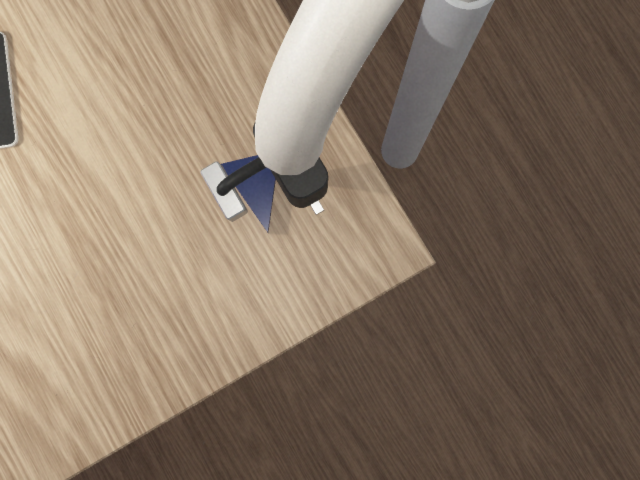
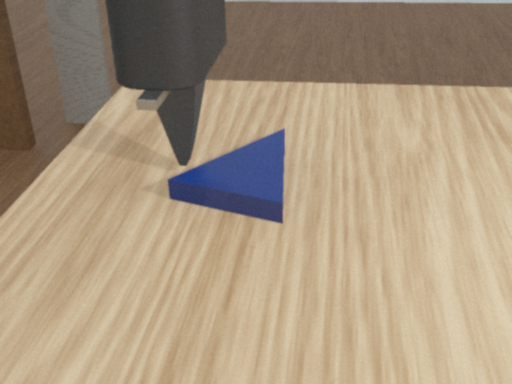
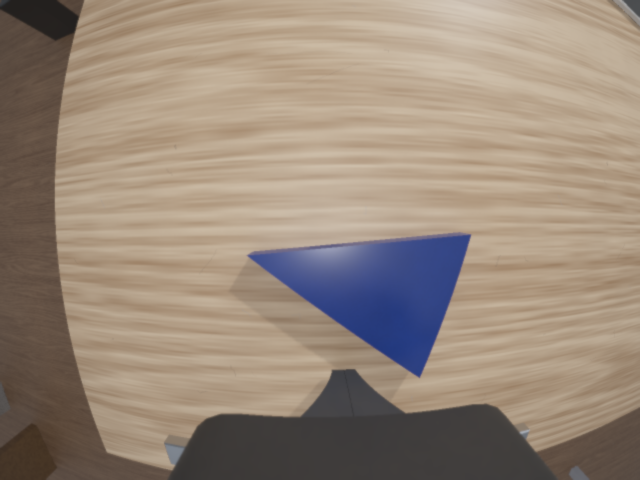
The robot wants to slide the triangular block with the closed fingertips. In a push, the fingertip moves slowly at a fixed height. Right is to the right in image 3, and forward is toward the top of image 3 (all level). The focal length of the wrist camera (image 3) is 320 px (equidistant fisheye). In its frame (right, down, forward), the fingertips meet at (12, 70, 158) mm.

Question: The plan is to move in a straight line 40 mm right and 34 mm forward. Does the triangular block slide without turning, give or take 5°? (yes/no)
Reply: no

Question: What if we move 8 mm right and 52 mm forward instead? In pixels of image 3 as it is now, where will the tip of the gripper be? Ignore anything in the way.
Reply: (362, 277)
